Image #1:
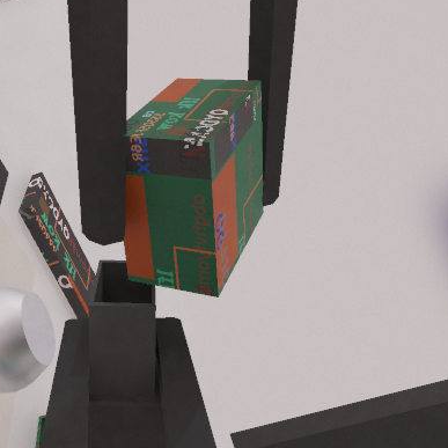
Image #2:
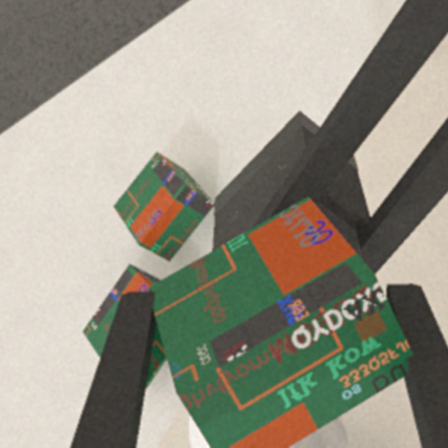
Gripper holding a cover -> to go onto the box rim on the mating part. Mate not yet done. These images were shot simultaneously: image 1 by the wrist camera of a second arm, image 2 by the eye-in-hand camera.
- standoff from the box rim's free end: 11 mm
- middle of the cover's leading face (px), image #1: [200, 245]
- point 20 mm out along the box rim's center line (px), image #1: [125, 198]
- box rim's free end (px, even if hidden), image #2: [296, 309]
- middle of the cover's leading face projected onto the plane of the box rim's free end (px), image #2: [250, 249]
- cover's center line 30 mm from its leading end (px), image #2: [297, 368]
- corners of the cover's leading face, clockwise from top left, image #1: [187, 203], [263, 213], [218, 298], [128, 281]
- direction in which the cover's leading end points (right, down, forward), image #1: [0.12, 0.90, 0.42]
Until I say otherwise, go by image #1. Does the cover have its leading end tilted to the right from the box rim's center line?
yes
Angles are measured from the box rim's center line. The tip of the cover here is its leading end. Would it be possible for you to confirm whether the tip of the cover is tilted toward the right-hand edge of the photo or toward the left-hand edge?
It is tilted toward the right-hand edge.
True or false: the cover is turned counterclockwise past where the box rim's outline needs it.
False
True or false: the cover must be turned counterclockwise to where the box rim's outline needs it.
True
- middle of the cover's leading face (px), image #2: [250, 280]
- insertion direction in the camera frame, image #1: [0.00, 0.98, 0.19]
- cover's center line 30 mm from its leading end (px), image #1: [192, 119]
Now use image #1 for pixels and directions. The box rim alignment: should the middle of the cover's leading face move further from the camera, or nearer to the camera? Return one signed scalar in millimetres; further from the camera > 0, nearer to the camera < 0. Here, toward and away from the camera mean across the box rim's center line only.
4
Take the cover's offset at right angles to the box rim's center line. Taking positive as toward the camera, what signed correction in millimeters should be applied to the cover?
-4 mm
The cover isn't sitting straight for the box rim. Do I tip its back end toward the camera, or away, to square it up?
Away
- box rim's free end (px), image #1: [124, 280]
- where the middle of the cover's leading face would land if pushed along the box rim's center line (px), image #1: [199, 289]
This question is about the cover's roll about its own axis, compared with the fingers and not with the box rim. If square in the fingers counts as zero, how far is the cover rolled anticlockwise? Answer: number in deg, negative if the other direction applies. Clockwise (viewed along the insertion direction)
24
